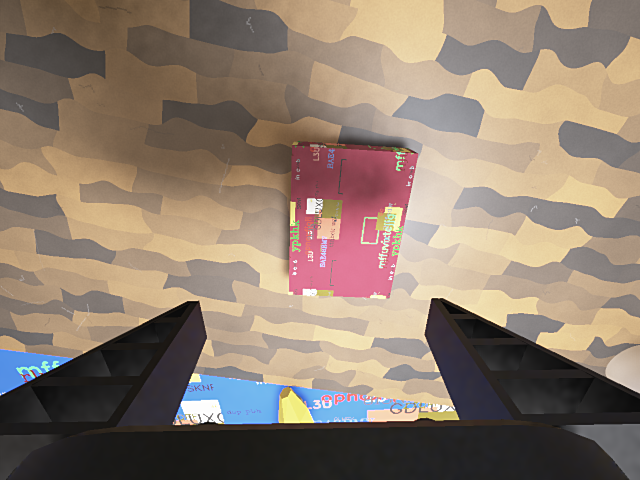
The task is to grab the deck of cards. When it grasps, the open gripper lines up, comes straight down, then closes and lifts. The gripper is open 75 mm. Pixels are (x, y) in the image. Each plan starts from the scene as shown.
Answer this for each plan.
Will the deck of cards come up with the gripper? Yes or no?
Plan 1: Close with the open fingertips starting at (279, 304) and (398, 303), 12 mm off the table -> No
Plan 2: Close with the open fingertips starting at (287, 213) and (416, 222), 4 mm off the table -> Yes
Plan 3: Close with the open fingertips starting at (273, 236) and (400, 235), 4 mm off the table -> Yes
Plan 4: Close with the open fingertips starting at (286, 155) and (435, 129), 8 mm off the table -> No
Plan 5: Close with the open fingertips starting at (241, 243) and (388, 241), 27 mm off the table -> No
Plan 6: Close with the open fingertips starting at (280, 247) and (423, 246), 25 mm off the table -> No
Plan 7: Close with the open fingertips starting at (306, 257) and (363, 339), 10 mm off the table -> No
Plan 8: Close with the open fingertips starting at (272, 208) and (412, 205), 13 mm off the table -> Yes
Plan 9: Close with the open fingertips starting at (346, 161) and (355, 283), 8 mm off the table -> No
